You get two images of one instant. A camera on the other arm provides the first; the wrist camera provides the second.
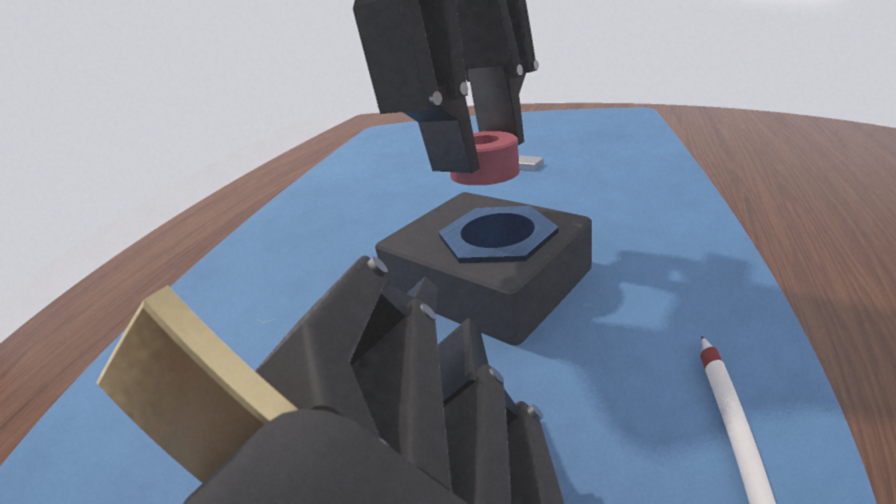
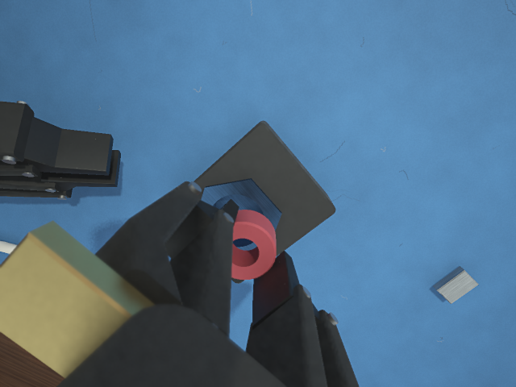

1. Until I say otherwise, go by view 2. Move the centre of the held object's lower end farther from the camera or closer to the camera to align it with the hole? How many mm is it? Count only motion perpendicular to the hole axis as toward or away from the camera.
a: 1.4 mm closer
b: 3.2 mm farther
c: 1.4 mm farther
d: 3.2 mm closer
b
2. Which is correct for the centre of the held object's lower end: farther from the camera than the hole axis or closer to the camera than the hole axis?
closer
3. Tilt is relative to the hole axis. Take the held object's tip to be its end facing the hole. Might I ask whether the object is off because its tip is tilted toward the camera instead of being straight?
Yes
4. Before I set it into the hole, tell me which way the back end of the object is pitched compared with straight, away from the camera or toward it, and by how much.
Away from the camera by 2°
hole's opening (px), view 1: [497, 229]
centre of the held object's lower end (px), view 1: [484, 173]
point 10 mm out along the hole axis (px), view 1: [495, 208]
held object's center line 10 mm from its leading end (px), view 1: [482, 150]
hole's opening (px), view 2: [236, 221]
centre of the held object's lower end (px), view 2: [245, 237]
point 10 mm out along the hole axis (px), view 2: [234, 228]
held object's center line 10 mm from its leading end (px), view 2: [243, 247]
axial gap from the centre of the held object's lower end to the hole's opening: 23.3 mm
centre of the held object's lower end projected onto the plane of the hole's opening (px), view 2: [249, 219]
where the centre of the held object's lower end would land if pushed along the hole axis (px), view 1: [491, 222]
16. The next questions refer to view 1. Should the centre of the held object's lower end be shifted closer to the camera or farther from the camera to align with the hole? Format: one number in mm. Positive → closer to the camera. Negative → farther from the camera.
+7.4
